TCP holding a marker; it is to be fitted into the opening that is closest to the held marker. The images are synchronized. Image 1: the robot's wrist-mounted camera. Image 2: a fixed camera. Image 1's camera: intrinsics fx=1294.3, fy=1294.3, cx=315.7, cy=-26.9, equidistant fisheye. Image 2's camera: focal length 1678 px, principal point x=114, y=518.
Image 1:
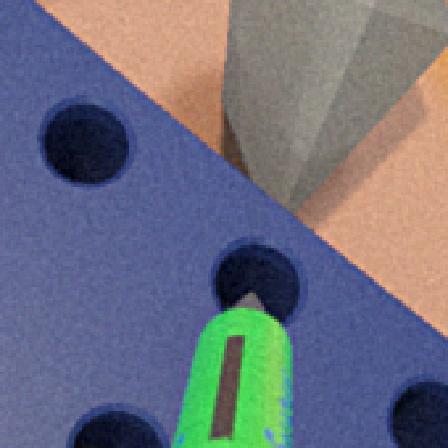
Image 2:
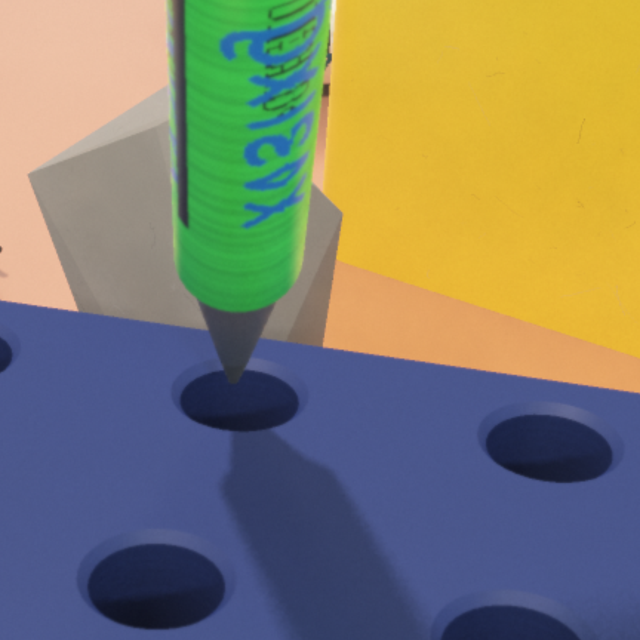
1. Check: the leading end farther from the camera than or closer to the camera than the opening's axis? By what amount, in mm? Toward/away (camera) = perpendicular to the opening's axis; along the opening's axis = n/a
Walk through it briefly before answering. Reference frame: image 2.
Image 2: leading end at x=233, y=379, opening at x=239, y=392
Image 1: leading end at x=251, y=296, opening at x=259, y=284
Let g be the gap along the axis, d the offset away from image 2's camera, and s the offset to the right in image 2
s ≈ -0.9 mm
In image 2 it looks 1.8 mm out along the axis: 0.84 g + 0.54 d = 1.8
In image 1 it looks -2.7 mm out along the axis: 0.35 g + 0.9 d + 0.25 s = -2.7
Solving: g = 5.2 mm, d = -4.8 mm
Answer: closer, 4.8 mm
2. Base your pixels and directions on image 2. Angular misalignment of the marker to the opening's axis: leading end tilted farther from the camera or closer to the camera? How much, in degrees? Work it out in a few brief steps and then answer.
If it were straight, the marker would be seen about 58° from end-on
It's seen about 25° from end-on
Its tail end leans 58 - 25 = 33° closer to the camera, so its leading end points farther from the camera
Answer: farther, 33 deg
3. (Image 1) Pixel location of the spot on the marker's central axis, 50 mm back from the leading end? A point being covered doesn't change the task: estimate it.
x=239, y=390
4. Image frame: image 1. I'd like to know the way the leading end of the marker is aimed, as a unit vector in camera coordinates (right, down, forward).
[-0.02, -0.01, 1.00]
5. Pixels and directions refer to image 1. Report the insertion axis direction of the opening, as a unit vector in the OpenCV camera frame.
[-0.27, 0.47, 0.84]
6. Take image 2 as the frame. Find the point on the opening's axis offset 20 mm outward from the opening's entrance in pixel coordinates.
x=245, y=259
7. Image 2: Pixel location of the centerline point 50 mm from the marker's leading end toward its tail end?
x=241, y=173
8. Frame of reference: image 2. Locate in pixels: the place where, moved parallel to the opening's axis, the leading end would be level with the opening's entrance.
x=232, y=412
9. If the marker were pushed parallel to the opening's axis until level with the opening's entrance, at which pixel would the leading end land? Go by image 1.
x=244, y=303
